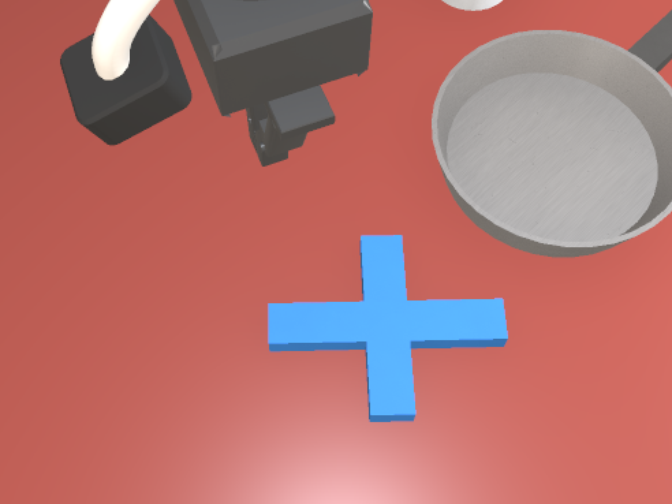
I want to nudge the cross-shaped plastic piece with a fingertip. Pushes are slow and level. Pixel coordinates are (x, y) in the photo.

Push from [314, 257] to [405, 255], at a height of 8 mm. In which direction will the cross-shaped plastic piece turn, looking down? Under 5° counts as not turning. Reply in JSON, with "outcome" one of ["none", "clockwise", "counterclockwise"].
{"outcome": "clockwise"}

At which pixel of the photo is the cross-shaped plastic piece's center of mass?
[386, 325]

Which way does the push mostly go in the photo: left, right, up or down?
right
